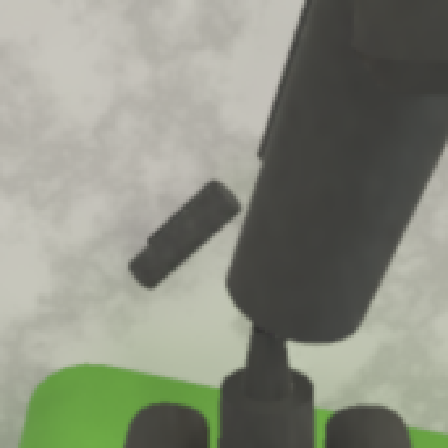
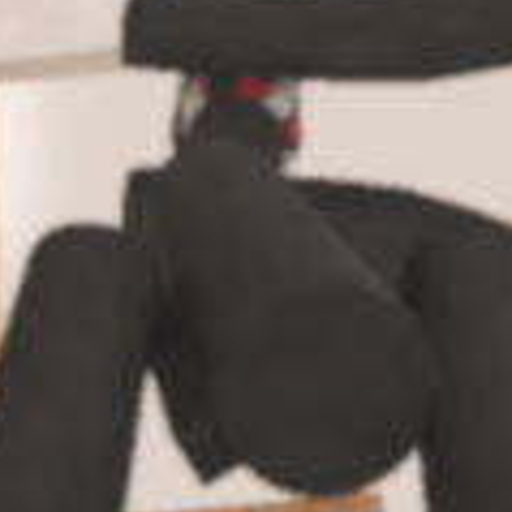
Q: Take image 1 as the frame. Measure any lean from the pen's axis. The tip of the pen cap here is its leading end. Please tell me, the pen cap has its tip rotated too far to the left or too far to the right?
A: Too far to the left.
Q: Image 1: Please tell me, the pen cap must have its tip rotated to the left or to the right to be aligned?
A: To the right.
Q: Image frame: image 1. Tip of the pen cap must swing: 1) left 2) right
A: 2
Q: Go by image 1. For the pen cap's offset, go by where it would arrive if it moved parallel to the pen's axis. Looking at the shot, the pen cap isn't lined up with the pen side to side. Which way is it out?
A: Right
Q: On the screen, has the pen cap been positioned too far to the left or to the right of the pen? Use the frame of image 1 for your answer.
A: It has been positioned too far to the right.
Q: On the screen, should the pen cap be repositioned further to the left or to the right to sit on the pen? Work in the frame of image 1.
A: It should be repositioned further to the left.
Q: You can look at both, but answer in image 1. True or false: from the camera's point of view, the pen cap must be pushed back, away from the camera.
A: False
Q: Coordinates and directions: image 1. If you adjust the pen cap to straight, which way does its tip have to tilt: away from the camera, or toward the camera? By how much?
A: Toward the camera, 11 degrees
